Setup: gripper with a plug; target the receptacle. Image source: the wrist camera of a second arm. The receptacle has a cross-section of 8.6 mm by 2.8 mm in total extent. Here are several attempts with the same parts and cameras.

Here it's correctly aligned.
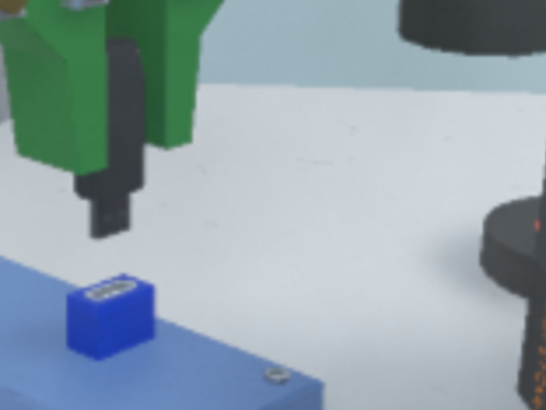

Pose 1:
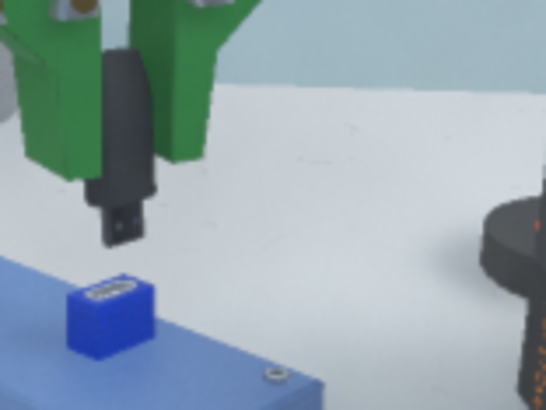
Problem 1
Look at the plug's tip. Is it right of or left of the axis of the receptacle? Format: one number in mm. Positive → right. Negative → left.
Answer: 2.2

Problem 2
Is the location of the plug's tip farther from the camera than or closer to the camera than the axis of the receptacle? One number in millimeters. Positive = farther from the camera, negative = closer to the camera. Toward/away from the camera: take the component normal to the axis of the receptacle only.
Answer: 2.1

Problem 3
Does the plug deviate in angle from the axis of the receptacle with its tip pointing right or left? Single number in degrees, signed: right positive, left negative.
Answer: 3.5

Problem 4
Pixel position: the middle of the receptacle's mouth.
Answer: (111, 289)

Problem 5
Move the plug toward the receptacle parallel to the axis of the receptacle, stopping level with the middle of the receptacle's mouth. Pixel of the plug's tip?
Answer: (124, 284)

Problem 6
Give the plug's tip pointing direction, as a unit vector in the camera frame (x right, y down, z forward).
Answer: [0.04, 0.92, 0.38]

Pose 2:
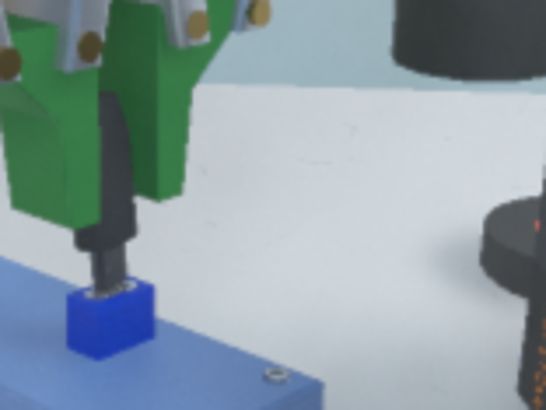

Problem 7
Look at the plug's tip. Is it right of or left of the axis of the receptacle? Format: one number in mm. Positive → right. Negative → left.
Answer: 0.0

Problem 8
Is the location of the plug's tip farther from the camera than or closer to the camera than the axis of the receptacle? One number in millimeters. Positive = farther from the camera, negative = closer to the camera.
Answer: 0.0

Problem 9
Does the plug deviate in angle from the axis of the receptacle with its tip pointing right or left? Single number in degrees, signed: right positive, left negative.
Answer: 4.9

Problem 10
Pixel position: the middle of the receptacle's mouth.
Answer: (111, 289)

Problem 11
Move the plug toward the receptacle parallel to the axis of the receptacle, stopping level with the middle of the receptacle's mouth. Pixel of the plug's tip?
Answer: (111, 289)

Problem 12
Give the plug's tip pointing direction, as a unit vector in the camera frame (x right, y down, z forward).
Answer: [0.06, 0.93, 0.36]

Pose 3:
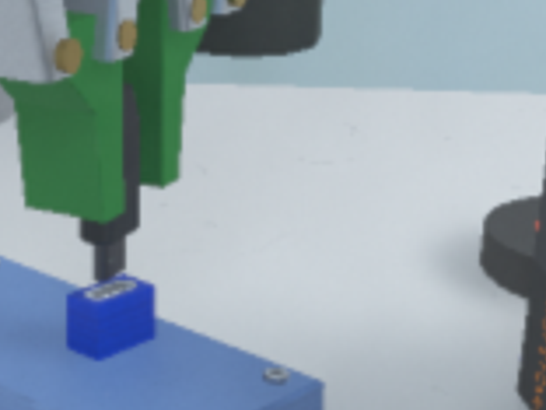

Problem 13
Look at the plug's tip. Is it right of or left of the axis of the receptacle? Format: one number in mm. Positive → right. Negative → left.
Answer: -0.1

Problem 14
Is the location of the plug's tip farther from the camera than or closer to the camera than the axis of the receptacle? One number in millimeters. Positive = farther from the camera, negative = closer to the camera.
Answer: 0.0

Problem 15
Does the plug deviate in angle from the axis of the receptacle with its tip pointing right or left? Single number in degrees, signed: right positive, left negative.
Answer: 0.0

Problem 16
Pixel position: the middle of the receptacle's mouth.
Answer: (111, 289)

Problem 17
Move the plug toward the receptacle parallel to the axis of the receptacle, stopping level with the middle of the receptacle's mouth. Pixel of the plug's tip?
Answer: (110, 289)

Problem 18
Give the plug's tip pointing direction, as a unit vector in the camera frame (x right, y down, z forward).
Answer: [-0.03, 0.90, 0.43]

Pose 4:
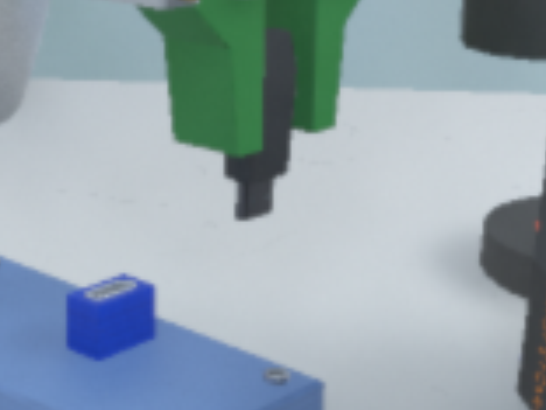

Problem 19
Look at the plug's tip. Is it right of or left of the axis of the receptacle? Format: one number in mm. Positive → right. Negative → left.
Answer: 23.2

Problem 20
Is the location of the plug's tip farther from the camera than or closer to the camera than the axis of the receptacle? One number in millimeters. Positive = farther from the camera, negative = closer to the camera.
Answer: 10.9

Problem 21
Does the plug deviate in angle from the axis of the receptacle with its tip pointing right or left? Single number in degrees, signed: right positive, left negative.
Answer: -2.0

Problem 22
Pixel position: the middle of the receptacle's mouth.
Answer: (111, 289)

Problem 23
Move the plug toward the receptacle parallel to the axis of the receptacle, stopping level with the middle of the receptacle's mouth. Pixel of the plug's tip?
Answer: (251, 267)

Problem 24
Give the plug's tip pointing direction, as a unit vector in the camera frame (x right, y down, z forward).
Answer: [-0.06, 0.91, 0.40]
